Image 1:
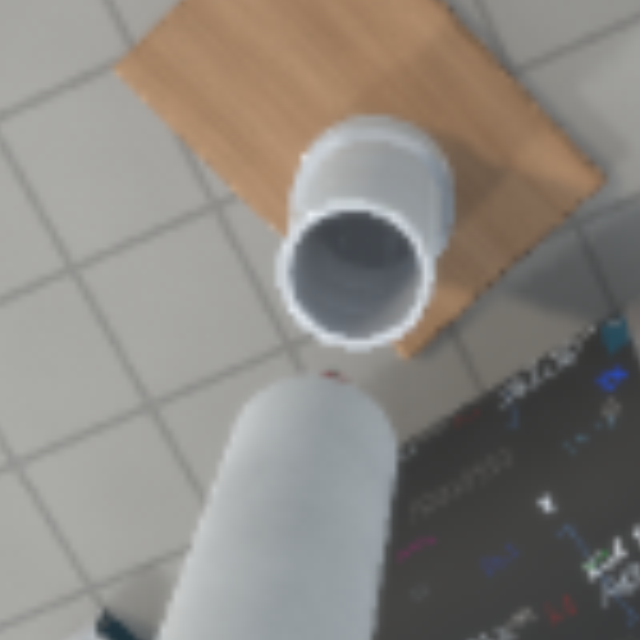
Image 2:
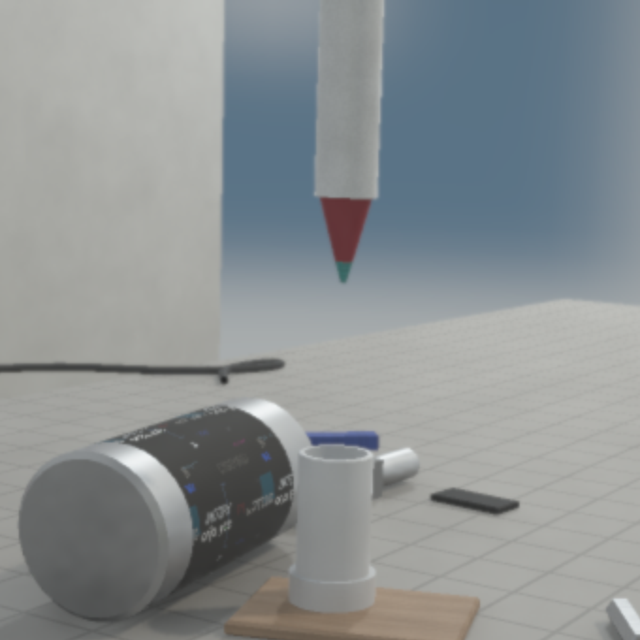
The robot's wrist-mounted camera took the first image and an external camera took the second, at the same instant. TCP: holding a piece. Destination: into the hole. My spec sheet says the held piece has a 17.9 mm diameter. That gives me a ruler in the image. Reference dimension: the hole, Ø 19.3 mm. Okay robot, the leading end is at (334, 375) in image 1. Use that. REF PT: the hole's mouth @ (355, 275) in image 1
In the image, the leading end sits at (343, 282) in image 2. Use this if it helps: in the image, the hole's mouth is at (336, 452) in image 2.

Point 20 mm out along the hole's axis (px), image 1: (344, 318)
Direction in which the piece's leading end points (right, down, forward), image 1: [-0.03, -0.43, 0.90]
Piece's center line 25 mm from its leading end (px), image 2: (345, 195)
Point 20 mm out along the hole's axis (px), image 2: (338, 387)
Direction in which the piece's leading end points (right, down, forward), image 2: [-0.04, 0.98, 0.21]
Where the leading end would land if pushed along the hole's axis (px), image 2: (337, 455)
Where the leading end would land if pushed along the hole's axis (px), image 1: (364, 254)
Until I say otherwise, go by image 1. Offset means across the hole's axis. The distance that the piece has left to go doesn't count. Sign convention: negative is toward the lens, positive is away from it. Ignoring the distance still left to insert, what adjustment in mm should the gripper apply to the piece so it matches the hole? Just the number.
3.4
